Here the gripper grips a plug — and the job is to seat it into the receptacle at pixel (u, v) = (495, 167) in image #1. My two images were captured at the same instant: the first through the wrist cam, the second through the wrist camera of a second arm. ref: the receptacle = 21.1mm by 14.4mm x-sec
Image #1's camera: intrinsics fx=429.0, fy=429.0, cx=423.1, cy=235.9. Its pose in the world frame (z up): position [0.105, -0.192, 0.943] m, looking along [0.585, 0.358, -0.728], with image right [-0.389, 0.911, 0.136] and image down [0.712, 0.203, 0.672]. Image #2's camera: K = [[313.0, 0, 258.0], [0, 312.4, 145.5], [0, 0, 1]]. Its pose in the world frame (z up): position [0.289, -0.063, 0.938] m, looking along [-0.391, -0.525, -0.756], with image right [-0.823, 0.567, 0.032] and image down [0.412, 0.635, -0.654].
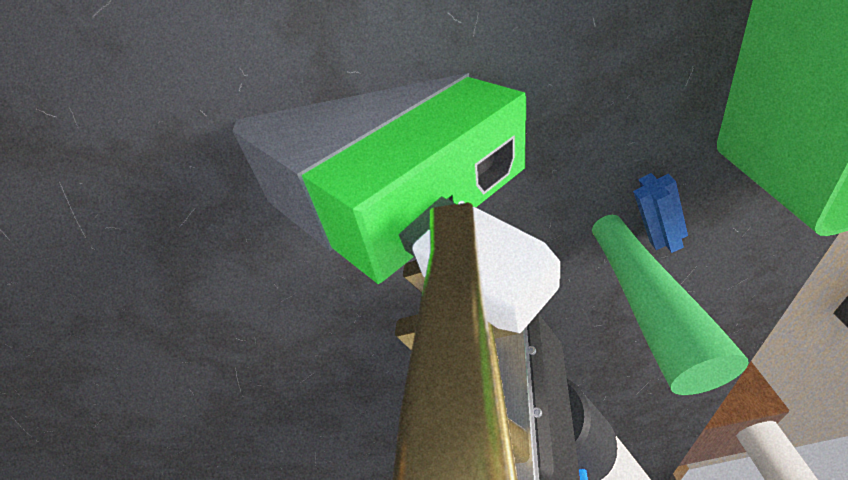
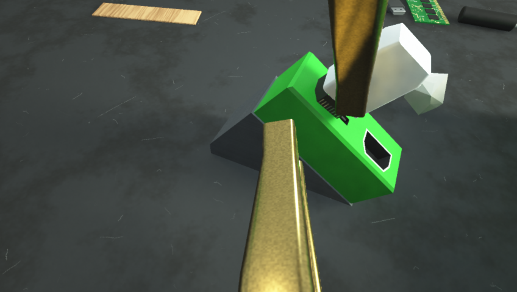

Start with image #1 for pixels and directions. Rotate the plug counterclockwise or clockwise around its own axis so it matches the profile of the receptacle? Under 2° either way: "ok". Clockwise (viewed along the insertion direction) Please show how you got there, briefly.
Across its tip, its midline runs from [403, 247] to [444, 209]
Matched to the receptacle, that would run from [402, 245] to [445, 212]
So it's rolled about 7° counterclockwise
=> Clockwise

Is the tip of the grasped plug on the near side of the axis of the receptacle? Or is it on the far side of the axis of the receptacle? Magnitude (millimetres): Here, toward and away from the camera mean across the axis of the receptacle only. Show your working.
Image #1: tip at [424, 228], receptacle at [495, 167]
Image #2: tip at [329, 101], receptacle at [376, 152]
Let g be the gap along the axis, d the offset away from image #1's camera, and s the offset downward in image #1
s ≈ 31.0 mm
In image #1 it looks -13.8 mm out along the axis: 0.85 g + 0.52 d - 0.06 s = -13.8
In image #2 it looks -32.2 mm across the axis (down is positive): 0.97 d - 0.24 s = -32.2
Solving: g = 1.6 mm, d = -25.5 mm
=> 25.5 mm to the near side

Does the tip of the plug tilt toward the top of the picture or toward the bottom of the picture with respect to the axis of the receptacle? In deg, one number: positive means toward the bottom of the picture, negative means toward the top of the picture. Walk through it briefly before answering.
Tip at [424, 228]
30 mm back along its center line: [493, 269]
If it were straight, that would be at [493, 269]
The difference has a component of 0.0 px toward the bottom of the picture
At about 3.3 px/mm, that's 0.0 / 3.3 = 0.0 mm
Its tail end leans asin(0.0 / 30) = 0° that way
=> 0

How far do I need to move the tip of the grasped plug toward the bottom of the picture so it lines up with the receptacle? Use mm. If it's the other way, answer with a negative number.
-31.0
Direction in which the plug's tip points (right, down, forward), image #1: [-0.69, -0.43, 0.59]
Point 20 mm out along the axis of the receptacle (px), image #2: [411, 139]
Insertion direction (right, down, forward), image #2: [-0.56, 0.34, 0.75]
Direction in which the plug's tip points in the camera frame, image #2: [-0.56, 0.34, 0.75]
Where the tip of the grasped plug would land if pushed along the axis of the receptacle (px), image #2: [327, 102]
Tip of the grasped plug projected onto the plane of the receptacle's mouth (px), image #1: [421, 226]
